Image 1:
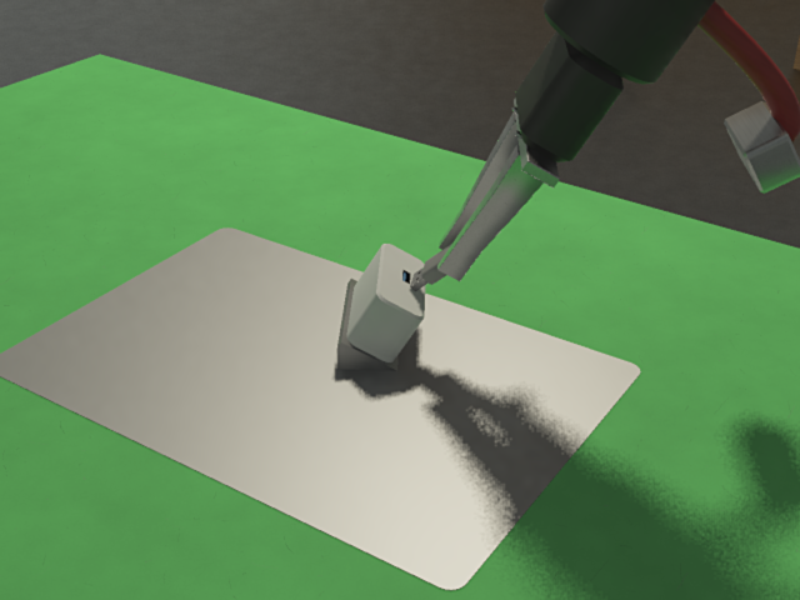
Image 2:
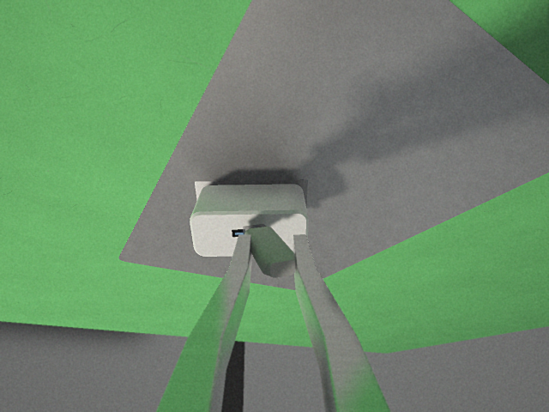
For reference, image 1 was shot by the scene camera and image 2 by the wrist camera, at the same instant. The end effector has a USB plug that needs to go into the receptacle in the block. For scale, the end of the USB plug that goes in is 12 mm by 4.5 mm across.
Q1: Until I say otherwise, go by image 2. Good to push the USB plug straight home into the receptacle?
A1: Not yet. Swing the USB plug's back end 14 degrees to the left and 16 degrees away from the viewer, pivoting on its tip. Move the USB plug 6 mm to the left and 5 mm away from the viewer. Then slide it straight in.
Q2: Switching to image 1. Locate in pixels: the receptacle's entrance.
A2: [406, 276]
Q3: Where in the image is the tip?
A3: [414, 282]
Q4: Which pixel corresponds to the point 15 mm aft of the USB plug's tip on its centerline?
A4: [432, 270]
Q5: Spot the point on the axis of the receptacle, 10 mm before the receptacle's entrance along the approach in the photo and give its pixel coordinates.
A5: [415, 263]
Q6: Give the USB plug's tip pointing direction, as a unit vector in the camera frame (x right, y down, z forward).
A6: [-0.67, 0.44, 0.60]
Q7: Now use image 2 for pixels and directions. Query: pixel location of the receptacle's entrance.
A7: [243, 233]
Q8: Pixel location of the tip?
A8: [253, 228]
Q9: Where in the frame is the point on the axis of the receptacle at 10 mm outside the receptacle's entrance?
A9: [242, 243]
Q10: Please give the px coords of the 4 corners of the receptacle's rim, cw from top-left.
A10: [231, 229], [254, 229], [254, 236], [232, 237]
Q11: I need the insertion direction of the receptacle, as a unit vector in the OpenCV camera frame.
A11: [-0.02, -0.48, 0.87]
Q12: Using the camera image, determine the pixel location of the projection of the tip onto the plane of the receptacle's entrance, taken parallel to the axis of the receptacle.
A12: [253, 226]
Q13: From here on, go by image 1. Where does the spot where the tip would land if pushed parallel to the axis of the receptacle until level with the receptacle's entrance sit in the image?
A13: [412, 285]
